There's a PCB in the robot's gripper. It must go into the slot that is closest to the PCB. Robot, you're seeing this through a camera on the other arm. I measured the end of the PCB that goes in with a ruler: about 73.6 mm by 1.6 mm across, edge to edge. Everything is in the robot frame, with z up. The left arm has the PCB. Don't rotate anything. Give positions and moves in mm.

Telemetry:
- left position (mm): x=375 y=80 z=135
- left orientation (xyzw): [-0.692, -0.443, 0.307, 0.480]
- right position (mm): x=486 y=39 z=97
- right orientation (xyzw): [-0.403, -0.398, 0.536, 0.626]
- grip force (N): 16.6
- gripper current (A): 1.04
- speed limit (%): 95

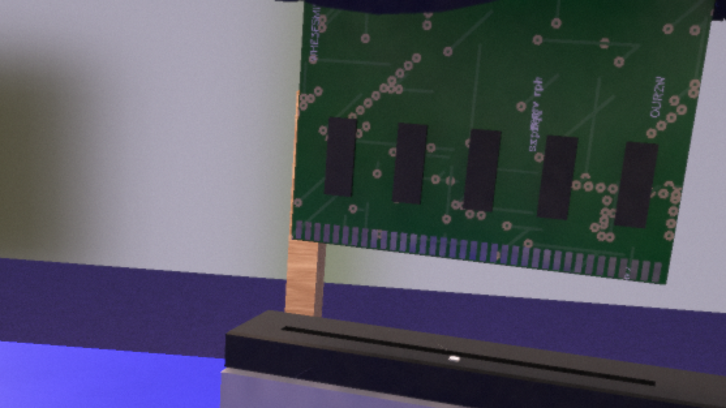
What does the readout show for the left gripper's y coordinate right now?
80
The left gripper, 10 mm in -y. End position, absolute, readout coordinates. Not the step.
x=375 y=70 z=135
